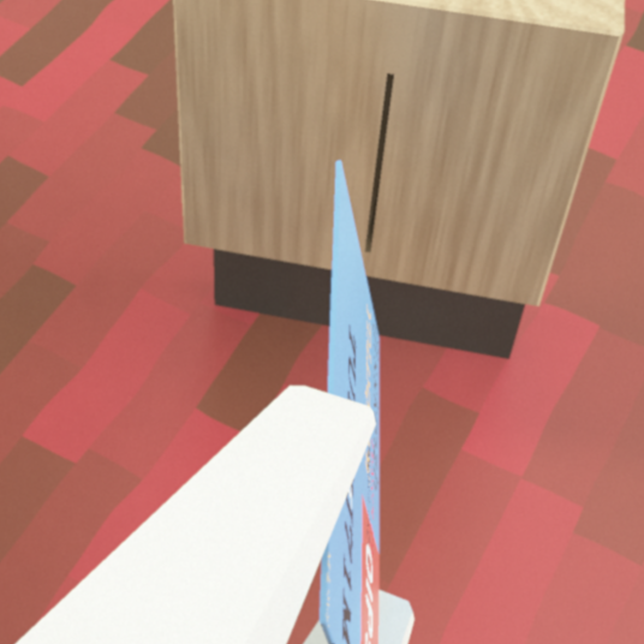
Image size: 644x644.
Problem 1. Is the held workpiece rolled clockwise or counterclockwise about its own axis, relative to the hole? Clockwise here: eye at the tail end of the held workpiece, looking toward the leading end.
Counterclockwise
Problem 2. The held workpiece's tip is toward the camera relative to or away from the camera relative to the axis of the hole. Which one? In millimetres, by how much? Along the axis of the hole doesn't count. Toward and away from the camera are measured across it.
5.1 mm toward
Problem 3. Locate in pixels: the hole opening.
(378, 170)
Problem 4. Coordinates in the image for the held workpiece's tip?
(359, 256)
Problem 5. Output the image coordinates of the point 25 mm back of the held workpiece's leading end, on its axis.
(357, 361)
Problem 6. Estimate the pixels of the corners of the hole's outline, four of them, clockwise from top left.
(386, 76), (394, 77), (371, 250), (364, 249)
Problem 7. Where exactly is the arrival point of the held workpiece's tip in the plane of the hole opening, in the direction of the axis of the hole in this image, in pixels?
(381, 153)
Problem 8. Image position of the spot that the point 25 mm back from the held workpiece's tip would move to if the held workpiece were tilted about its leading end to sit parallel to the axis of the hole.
(337, 358)
